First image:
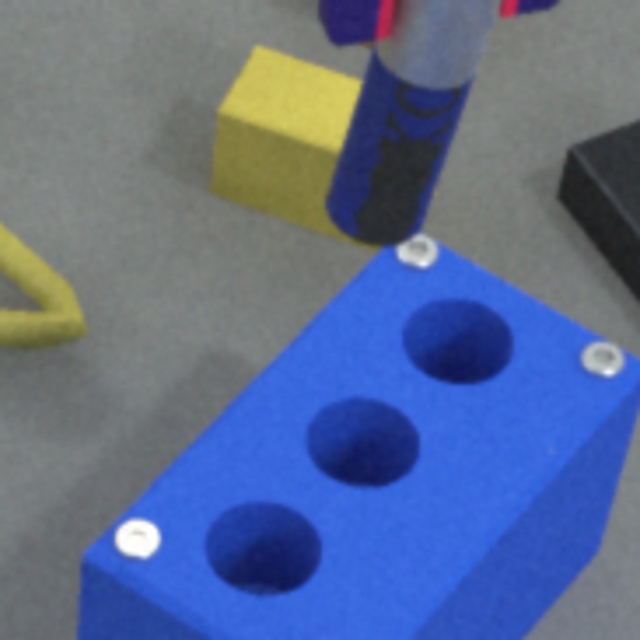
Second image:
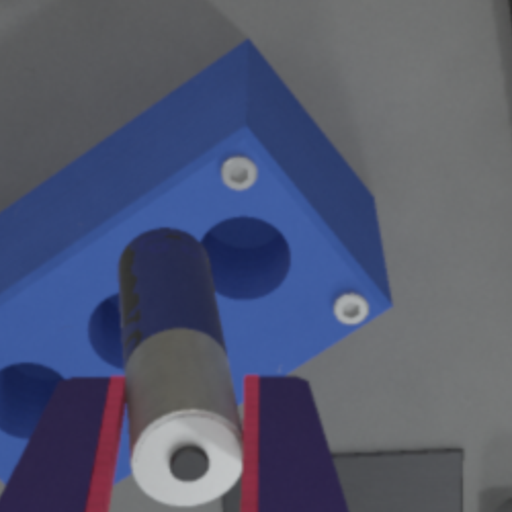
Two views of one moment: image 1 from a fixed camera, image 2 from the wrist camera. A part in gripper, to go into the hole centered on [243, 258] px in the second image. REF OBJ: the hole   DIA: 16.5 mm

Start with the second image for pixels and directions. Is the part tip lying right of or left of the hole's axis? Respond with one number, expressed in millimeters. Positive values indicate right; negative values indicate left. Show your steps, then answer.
Leading end at (163, 267), hole at (243, 258)
Gap along the axis ≈ 20.5 mm
Pushed straight in, it lands at (171, 209)
Its miss has a component of 75.9 px left
Scale that way ≈ 5.82 px/mm
Offset = 75.9 / 5.82 = 13.0 mm
So: -13.0

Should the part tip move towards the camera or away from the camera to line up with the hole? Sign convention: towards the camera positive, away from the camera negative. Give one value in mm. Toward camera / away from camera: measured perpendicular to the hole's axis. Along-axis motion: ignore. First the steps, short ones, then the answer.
The second image: leading end at (163, 267), hole at (243, 258)
The first image: leading end at (373, 212), hole at (458, 341)
Let g be the gap along the axis, d the offset away from the second image's camera, and s the offset to the right in the second image
s ≈ -13.0 mm
In the second image it looks 1.6 mm out along the axis: 0.47 g + 0.88 d + 0.05 s = 1.6
In the first image it looks 15.6 mm out along the axis: 0.66 g - 0.69 d + 0.29 s = 15.6
Solving: g = 20.5 mm, d = -8.4 mm
So: -8.4
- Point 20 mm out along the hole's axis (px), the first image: (477, 248)
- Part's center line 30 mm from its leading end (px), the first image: (426, 53)
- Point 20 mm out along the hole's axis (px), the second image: (241, 318)
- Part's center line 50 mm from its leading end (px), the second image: (189, 460)
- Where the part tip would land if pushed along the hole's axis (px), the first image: (358, 308)

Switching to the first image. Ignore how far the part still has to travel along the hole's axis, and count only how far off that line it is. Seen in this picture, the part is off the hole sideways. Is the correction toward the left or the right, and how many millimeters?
Toward the right, 15.2 mm
